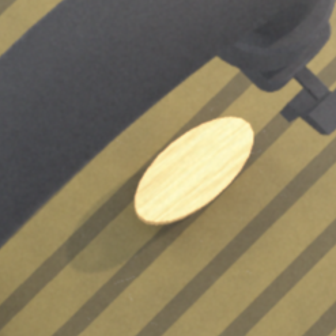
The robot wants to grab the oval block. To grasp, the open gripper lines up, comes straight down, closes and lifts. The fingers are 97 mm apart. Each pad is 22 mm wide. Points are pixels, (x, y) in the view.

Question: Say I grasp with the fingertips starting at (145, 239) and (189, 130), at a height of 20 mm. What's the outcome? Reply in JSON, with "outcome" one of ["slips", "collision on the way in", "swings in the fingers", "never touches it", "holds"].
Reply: {"outcome": "collision on the way in"}
